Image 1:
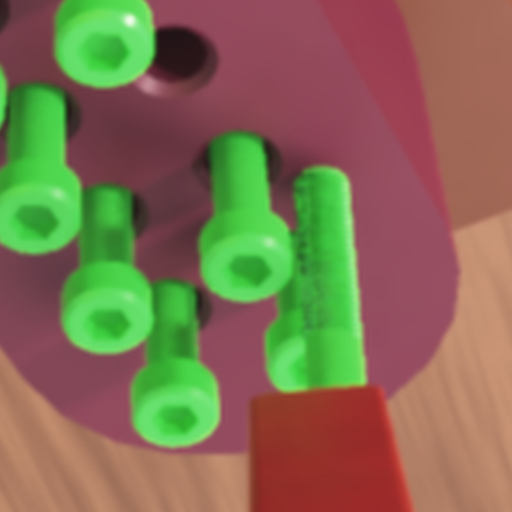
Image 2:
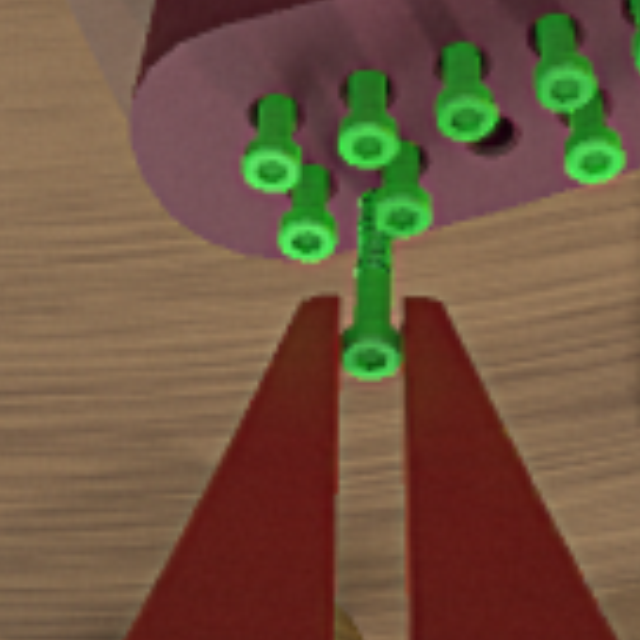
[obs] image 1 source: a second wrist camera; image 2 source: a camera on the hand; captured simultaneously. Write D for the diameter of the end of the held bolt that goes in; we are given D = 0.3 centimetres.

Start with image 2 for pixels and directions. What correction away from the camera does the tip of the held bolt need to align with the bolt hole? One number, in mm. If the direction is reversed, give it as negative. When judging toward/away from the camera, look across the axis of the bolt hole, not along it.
-7
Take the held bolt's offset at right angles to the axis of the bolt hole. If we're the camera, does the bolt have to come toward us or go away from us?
toward us
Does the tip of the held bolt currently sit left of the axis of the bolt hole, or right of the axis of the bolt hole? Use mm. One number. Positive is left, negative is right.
10
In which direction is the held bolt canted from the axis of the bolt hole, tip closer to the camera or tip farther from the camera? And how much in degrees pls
farther, 3 degrees
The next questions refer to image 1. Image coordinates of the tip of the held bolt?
(320, 185)
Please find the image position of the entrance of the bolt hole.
(172, 61)
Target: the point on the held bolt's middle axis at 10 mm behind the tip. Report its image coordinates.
(330, 321)
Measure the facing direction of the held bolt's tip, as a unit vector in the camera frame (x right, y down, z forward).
[0.02, -0.58, 0.82]
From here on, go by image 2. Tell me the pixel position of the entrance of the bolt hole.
(492, 135)
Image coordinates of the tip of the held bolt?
(377, 201)
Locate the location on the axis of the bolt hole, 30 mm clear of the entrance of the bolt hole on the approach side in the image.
(518, 367)
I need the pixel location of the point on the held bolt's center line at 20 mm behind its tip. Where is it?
(371, 342)
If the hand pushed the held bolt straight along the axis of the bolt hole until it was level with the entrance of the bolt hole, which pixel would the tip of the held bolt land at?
(377, 199)
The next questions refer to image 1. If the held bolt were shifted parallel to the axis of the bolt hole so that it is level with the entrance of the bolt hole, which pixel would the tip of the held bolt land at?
(320, 183)
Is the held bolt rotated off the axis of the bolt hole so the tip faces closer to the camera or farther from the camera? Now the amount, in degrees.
closer, 1 degree
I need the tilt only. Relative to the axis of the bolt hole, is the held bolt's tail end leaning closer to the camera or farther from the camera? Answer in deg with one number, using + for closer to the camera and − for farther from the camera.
-1
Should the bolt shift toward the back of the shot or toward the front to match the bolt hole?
Toward the front
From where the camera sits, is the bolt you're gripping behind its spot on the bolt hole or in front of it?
Behind
